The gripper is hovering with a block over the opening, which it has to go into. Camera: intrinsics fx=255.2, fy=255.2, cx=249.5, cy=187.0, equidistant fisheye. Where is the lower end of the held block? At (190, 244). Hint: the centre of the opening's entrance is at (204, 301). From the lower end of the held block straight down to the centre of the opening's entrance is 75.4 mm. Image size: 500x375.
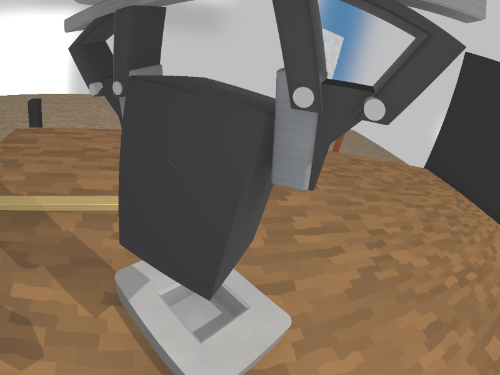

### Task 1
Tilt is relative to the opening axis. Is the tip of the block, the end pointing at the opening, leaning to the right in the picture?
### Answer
No
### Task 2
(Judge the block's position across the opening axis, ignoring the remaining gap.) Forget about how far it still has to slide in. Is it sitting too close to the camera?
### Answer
Yes
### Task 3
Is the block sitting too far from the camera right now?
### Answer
No
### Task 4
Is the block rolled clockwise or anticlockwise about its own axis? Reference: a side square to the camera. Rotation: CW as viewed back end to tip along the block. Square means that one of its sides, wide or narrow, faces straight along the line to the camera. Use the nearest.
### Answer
clockwise
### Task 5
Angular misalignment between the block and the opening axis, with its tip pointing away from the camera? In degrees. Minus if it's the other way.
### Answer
-1
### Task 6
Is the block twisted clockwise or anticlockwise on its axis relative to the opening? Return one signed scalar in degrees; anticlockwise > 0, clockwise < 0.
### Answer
20
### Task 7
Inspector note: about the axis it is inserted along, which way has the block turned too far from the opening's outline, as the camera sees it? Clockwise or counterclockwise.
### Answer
counterclockwise
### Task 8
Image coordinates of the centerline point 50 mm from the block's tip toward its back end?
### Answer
(216, 121)
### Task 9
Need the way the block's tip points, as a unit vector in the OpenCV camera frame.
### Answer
[-0.27, 0.86, 0.44]
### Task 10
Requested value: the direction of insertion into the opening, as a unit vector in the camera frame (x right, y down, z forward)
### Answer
[-0.23, 0.85, 0.47]
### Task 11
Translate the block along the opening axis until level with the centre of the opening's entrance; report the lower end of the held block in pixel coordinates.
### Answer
(182, 331)
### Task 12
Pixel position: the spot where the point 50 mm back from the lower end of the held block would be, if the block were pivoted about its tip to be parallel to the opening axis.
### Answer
(209, 120)
